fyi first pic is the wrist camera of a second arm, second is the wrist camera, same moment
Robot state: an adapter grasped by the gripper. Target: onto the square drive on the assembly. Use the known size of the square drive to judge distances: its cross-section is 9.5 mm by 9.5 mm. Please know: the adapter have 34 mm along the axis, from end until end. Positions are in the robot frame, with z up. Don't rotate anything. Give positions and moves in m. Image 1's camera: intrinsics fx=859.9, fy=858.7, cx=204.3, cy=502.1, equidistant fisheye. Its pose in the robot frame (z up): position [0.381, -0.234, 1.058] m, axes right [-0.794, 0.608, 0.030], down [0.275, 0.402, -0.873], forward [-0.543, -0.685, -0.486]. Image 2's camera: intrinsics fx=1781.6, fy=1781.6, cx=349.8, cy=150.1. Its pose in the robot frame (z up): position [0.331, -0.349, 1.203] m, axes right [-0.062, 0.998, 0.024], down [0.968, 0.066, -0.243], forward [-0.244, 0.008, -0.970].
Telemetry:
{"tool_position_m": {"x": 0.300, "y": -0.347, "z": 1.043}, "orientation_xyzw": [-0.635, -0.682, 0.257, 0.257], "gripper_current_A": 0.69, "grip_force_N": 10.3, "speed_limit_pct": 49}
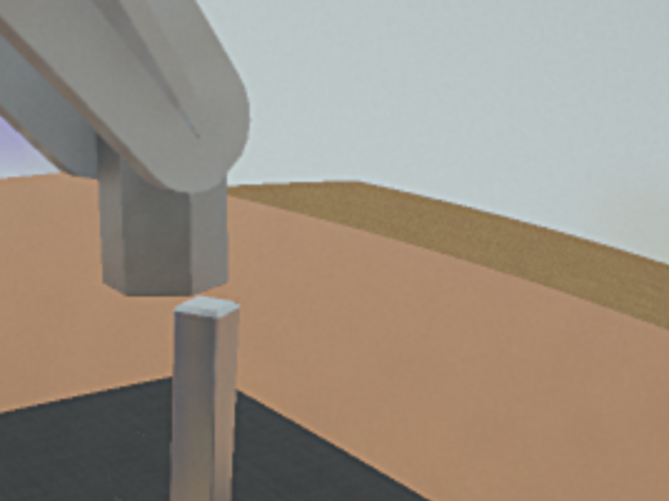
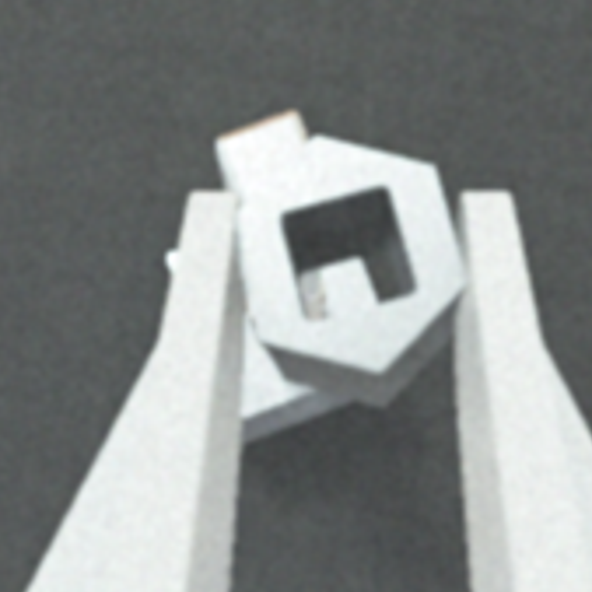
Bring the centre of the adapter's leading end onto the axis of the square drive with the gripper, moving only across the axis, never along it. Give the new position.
{"x": 0.283, "y": -0.357, "z": 1.043}
